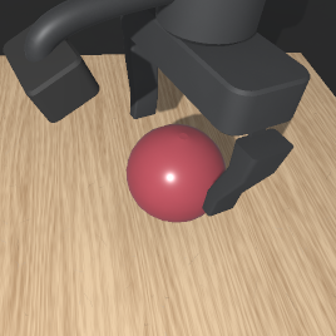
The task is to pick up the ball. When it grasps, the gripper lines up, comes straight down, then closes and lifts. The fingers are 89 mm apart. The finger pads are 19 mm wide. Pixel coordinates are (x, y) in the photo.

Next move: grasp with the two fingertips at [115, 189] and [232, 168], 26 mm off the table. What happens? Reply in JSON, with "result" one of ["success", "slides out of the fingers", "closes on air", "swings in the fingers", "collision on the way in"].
{"result": "success"}
